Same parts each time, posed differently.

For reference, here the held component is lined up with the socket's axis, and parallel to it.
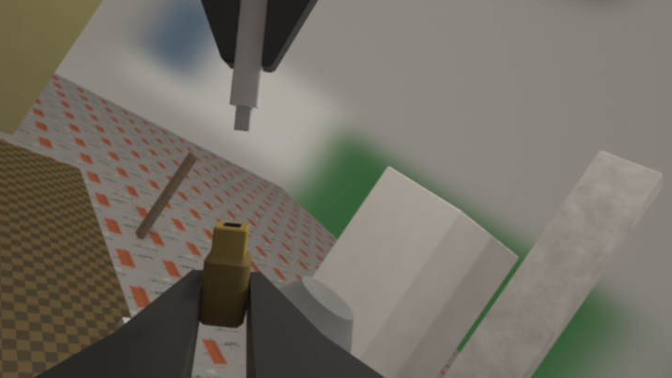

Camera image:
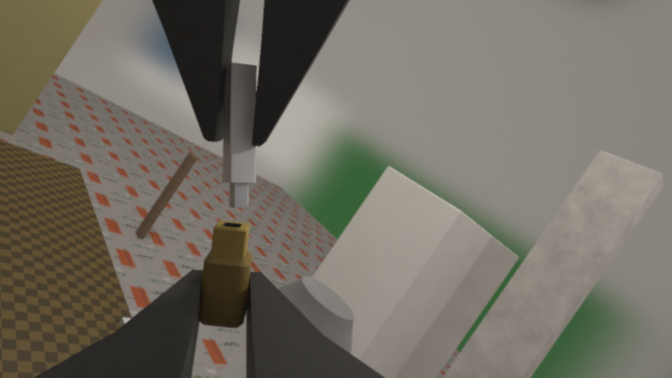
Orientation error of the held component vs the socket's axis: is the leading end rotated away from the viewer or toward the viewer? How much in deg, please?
Toward, 7 degrees

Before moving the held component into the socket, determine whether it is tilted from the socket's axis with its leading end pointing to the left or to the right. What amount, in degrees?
Right, 5 degrees
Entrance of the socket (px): (232, 224)
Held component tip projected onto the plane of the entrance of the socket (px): (236, 225)
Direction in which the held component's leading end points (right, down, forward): [0.00, 0.99, -0.12]

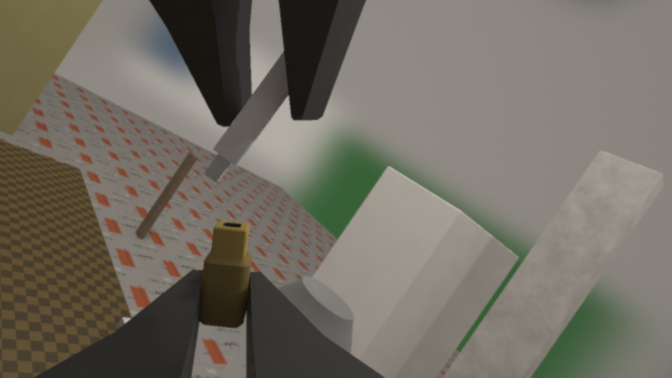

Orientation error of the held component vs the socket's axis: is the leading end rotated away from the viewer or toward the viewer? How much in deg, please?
Away, 5 degrees

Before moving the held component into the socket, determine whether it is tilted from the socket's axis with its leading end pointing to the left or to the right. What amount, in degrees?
Left, 30 degrees
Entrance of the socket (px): (232, 224)
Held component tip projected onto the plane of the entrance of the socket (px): (206, 224)
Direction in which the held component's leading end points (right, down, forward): [-0.59, 0.81, 0.00]
